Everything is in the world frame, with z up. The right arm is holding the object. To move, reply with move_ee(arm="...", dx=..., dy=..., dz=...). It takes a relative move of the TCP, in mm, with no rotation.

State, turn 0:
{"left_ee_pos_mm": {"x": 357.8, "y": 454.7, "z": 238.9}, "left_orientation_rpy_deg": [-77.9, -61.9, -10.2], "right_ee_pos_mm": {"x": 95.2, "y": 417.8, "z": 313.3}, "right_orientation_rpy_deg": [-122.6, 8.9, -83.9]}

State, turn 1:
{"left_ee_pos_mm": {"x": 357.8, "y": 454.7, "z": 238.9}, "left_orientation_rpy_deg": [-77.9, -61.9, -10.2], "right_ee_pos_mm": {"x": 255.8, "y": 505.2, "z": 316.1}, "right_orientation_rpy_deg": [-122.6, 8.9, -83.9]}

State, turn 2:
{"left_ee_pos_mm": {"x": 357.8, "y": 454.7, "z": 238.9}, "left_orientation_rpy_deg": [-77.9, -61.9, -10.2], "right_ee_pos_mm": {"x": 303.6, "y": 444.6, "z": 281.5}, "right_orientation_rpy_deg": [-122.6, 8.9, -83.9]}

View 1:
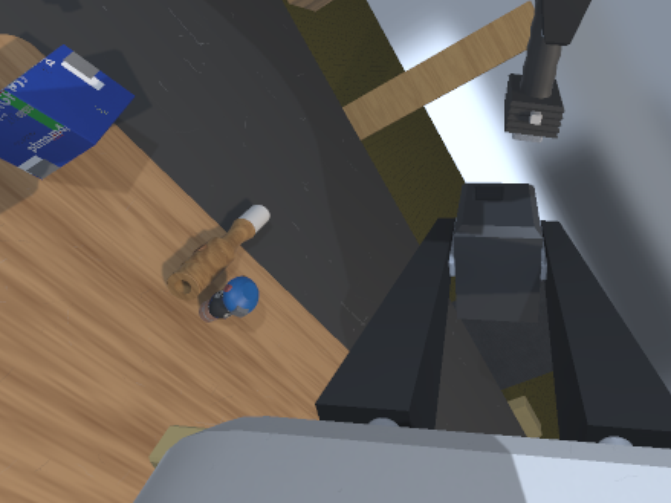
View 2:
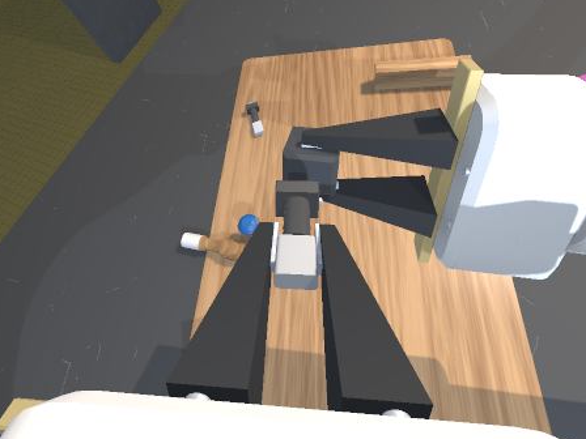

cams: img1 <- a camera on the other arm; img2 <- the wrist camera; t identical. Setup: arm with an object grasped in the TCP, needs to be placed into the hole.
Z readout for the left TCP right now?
238.9 mm
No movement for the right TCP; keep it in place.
move_ee(arm="right", dx=0.0, dy=0.0, dz=0.0)
